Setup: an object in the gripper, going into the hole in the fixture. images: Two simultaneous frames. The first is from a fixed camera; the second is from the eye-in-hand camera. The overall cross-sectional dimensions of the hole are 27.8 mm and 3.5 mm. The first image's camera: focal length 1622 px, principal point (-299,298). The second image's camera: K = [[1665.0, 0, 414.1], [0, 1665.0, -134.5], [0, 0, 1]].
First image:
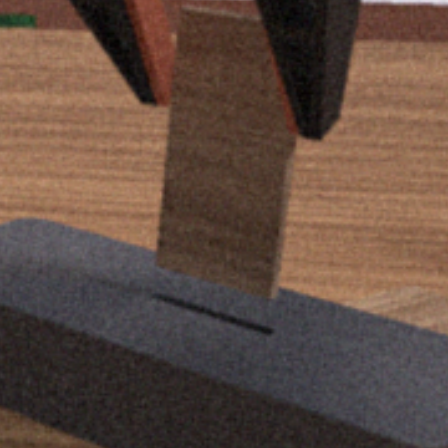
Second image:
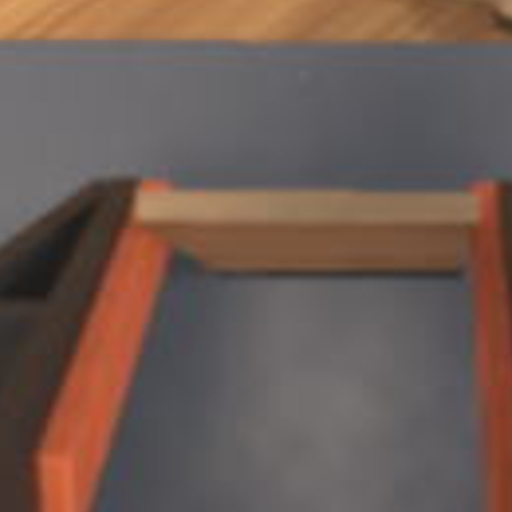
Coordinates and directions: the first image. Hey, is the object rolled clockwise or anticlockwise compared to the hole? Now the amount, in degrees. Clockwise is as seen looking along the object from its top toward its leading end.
0 degrees
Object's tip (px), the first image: (214,281)
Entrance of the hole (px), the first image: (211,313)
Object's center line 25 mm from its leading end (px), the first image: (227,161)
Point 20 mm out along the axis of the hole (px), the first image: (222,219)
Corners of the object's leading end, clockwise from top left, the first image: (154,266), (161,263), (277,297), (270,300)
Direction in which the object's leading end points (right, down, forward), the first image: [0.01, 0.94, 0.35]
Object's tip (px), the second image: (336,258)
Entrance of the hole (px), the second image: (339,261)
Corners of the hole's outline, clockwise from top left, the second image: (216,245), (462,246), (463,277), (215,276)
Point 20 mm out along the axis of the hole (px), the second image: (330,245)
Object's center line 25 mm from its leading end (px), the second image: (325,238)
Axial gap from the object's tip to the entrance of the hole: 7 mm
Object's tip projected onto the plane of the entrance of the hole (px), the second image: (339,263)
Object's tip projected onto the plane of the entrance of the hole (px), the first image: (210,313)
